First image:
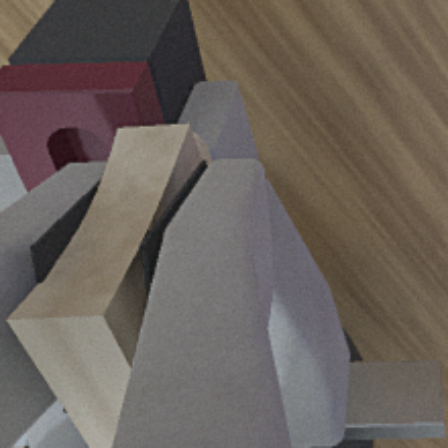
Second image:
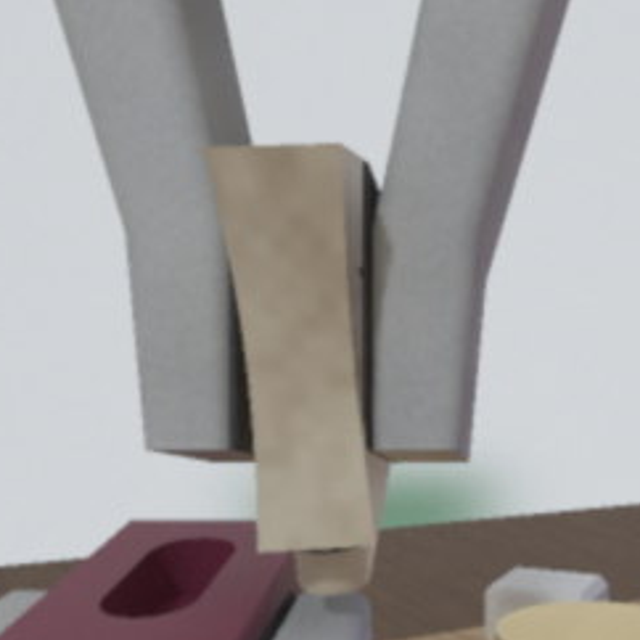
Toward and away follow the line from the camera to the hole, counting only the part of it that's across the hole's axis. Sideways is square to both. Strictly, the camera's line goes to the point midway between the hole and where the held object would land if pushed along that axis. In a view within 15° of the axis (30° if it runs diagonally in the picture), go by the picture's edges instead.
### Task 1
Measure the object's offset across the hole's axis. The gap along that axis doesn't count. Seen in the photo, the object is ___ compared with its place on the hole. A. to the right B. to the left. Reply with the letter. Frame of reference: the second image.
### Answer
A
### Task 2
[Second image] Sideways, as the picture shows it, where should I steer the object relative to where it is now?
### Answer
Further left
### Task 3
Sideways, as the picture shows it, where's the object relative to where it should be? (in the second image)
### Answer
Too far right
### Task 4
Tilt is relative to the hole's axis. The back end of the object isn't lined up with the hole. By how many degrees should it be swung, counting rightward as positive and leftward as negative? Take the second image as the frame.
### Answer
+2°
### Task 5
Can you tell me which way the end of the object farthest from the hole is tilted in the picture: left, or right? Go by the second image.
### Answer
Left
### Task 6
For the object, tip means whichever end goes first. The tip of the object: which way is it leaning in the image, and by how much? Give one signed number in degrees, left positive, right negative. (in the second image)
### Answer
-2°
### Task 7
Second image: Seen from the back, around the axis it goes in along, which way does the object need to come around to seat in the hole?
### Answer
Clockwise
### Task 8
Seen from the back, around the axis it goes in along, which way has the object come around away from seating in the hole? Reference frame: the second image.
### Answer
Counterclockwise
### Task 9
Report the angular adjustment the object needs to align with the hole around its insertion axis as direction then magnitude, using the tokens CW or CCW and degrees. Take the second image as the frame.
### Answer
CW 4
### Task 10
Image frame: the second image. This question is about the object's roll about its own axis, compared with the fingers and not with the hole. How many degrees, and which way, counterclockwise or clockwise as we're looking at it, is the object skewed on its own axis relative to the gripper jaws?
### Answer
4 degrees counterclockwise
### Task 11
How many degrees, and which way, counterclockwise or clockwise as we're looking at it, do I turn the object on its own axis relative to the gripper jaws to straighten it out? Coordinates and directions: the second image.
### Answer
4 degrees clockwise
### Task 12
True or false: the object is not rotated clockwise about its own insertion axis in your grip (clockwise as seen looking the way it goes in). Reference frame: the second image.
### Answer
True
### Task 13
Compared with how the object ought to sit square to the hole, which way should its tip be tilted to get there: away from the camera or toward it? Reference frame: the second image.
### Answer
Away from the camera
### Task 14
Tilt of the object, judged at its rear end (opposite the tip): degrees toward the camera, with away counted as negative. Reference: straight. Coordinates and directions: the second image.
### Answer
-2°
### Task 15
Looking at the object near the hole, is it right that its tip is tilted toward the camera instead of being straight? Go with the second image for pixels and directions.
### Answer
Yes
